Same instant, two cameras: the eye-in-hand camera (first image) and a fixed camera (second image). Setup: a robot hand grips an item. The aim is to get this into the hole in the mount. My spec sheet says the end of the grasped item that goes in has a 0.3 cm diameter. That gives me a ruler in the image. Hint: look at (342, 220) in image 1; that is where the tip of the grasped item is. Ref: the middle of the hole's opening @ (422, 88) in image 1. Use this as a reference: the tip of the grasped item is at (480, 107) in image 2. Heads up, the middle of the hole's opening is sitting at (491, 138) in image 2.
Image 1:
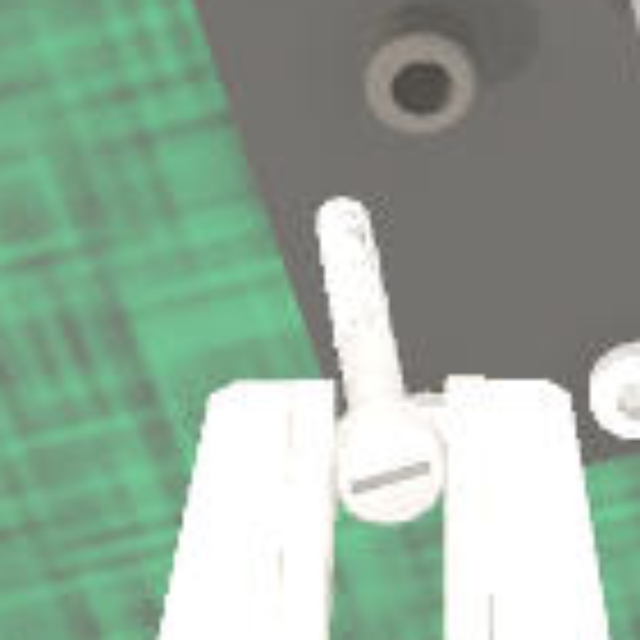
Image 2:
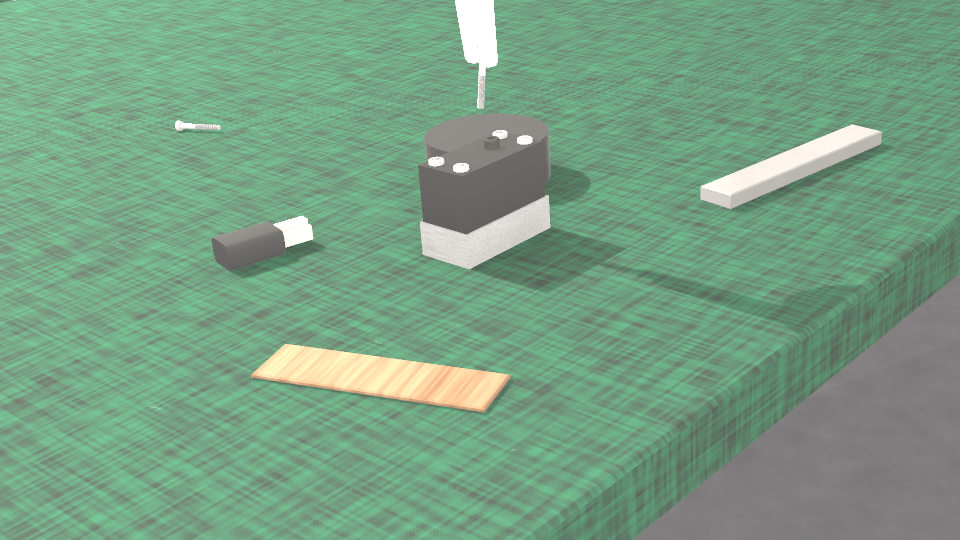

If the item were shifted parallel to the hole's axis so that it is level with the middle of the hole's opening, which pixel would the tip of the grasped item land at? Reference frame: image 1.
(340, 107)

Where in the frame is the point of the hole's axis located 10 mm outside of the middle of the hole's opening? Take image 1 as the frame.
(428, 174)

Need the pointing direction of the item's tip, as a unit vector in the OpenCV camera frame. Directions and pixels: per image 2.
[-0.04, 0.90, 0.43]

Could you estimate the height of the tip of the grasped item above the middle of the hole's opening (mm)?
13 mm

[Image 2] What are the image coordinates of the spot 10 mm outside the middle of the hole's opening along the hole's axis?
(489, 115)

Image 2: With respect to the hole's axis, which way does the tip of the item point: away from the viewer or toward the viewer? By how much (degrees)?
Away, 1°

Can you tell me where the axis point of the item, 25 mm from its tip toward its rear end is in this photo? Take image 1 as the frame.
(386, 455)

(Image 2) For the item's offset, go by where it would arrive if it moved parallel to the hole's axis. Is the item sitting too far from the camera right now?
Yes

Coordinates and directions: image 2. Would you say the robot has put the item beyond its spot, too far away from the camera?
Yes

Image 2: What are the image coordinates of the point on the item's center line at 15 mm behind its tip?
(482, 73)

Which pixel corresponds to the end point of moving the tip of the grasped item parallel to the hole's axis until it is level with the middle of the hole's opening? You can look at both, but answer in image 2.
(482, 136)

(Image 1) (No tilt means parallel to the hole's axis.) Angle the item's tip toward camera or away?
toward

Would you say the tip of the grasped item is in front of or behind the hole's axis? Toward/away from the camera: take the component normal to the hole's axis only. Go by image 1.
Behind
